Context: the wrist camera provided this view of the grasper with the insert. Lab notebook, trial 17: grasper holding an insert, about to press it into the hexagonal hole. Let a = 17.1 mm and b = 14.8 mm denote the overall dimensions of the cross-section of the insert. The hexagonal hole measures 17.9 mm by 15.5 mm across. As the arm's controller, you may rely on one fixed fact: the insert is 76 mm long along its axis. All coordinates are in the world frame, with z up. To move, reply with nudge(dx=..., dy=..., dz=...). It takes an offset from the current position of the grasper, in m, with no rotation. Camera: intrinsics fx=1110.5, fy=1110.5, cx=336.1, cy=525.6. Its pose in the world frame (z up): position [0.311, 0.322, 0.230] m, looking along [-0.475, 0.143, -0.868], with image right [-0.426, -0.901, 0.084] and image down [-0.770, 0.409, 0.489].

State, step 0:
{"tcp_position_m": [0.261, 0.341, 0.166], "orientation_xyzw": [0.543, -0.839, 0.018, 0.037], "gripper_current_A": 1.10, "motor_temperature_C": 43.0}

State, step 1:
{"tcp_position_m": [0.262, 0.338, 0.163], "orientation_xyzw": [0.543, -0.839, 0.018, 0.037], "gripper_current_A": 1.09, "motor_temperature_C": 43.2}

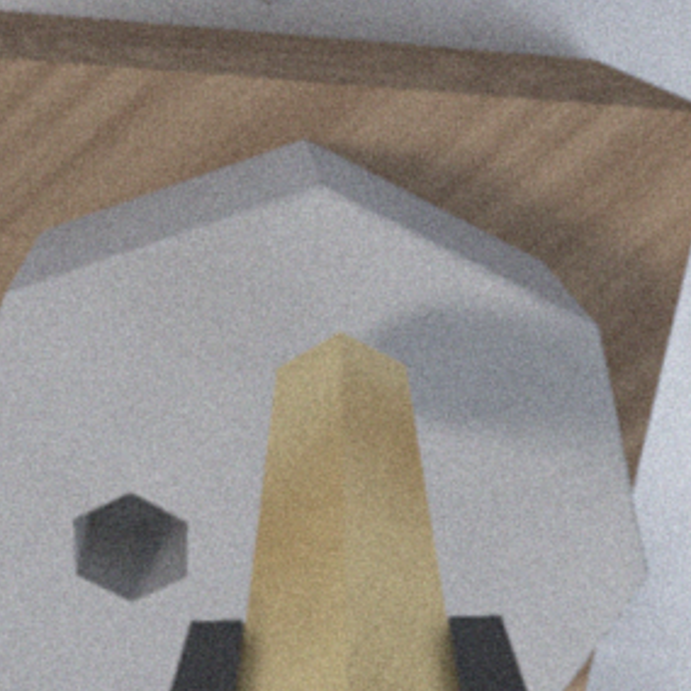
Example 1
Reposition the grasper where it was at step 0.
nudge(dx=-0.001, dy=0.003, dz=0.003)
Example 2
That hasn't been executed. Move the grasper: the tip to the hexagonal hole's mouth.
nudge(dx=-0.013, dy=0.037, dz=-0.016)
